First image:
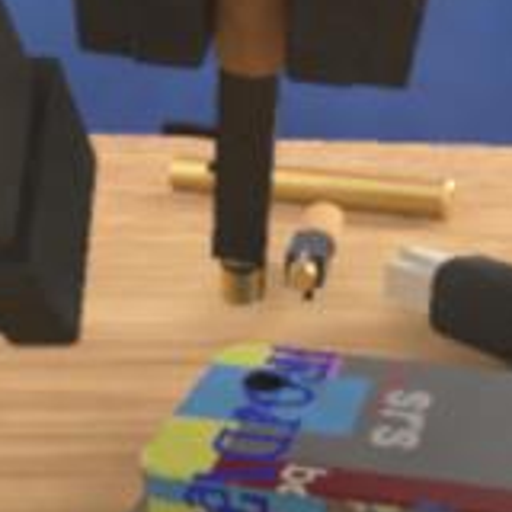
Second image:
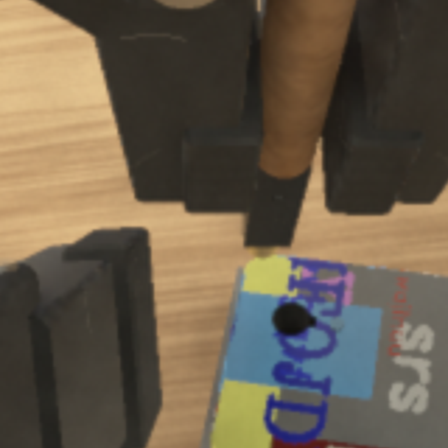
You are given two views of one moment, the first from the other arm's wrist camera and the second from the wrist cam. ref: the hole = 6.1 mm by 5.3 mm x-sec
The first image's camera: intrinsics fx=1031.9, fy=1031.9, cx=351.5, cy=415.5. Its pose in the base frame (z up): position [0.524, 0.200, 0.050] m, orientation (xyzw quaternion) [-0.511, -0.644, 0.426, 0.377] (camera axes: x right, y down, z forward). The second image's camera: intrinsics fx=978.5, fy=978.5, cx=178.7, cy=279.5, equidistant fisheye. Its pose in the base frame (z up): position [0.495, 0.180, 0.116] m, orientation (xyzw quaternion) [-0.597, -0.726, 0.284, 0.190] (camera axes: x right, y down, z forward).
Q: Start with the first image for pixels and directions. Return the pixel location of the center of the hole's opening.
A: (264, 381)
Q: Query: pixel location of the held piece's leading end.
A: (238, 295)
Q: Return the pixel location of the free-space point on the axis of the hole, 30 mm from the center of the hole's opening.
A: (259, 115)
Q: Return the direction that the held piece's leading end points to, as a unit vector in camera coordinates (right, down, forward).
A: [-0.12, 0.76, 0.64]
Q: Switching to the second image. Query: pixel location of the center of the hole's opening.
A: (291, 318)
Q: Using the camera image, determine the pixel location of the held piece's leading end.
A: (261, 242)
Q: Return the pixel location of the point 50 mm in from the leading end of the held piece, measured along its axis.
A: (306, 20)
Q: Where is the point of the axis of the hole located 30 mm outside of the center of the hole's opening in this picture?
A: (292, 180)
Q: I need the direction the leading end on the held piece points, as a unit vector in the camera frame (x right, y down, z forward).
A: [0.00, 0.35, 0.94]
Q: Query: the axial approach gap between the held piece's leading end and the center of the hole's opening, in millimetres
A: 7.6 mm
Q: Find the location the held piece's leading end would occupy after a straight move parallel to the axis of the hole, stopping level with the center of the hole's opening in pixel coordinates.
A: (263, 273)
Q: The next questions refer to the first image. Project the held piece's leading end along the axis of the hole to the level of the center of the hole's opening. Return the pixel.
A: (240, 353)
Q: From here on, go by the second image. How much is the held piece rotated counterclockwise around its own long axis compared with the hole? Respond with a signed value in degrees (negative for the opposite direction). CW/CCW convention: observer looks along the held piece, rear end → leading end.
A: 11
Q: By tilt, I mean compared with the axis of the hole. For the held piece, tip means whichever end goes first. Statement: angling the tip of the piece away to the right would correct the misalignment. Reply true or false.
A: true
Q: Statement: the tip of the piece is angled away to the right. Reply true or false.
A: false
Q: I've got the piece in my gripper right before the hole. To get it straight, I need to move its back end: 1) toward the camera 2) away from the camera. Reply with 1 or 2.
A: 2
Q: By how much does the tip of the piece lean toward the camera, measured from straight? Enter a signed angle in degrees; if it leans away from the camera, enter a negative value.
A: -12°
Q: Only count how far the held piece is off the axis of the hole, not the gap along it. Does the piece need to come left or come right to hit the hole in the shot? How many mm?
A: Right, 3.8 mm
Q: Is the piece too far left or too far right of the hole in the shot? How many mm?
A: Left, 3.8 mm
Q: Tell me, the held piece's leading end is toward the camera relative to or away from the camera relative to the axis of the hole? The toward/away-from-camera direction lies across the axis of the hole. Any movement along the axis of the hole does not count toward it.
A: away
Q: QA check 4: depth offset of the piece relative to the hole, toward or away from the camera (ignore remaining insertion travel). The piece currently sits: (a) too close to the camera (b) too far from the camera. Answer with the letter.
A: b
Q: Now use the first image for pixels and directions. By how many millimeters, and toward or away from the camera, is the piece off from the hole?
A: 7.7 mm away from the camera.
